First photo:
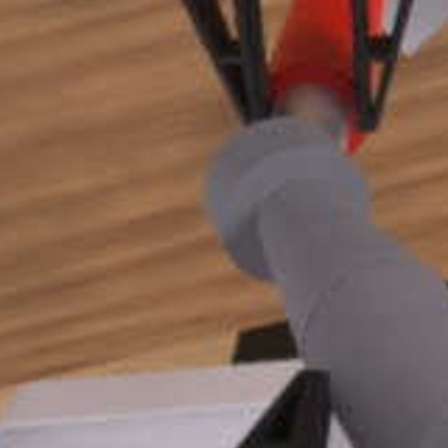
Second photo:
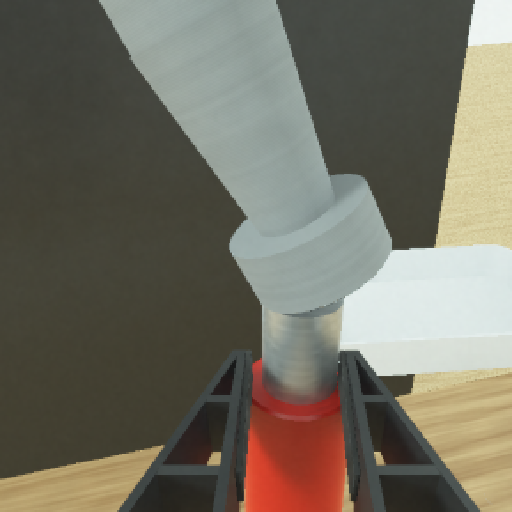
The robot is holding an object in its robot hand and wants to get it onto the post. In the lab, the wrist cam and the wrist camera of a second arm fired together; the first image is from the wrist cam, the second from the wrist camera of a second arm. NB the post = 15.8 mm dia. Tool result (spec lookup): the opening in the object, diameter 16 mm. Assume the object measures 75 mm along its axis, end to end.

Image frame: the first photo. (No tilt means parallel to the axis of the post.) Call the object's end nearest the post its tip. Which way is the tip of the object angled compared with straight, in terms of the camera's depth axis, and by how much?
Away from the camera, 11°
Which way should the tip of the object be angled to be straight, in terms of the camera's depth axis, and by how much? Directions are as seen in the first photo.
Toward the camera, 11°
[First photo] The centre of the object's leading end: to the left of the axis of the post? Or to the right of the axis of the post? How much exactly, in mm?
3.4 mm left
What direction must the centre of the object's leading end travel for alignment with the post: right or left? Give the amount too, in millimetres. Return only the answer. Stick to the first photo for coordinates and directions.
3.4 mm right
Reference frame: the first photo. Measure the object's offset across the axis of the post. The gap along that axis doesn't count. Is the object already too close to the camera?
No
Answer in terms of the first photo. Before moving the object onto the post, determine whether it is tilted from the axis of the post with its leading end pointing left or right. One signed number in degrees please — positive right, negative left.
-25
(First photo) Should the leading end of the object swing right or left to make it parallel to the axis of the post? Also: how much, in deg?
25° right
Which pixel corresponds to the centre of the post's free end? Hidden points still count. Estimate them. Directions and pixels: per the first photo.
(300, 168)
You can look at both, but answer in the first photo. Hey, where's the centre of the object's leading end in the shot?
(276, 186)
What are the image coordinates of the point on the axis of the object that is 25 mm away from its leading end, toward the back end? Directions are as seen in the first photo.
(326, 256)
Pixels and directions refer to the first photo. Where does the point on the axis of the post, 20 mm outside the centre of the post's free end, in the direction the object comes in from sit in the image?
(285, 229)
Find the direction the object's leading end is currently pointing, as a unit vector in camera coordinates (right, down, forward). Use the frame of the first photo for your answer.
[-0.46, -0.53, 0.72]
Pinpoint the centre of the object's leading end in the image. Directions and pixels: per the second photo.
(323, 268)
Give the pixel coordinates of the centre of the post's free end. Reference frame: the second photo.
(303, 296)
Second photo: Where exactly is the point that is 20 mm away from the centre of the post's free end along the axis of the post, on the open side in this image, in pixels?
(307, 196)
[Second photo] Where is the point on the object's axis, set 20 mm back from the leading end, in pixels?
(276, 174)
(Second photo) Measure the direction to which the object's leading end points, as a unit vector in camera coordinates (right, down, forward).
[0.43, 0.78, 0.45]
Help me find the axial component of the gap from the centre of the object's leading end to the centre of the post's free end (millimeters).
6.1
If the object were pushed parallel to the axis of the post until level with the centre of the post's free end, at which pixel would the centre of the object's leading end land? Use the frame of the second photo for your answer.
(321, 296)
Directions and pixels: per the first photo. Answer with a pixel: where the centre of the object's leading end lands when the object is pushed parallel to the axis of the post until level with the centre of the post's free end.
(281, 168)
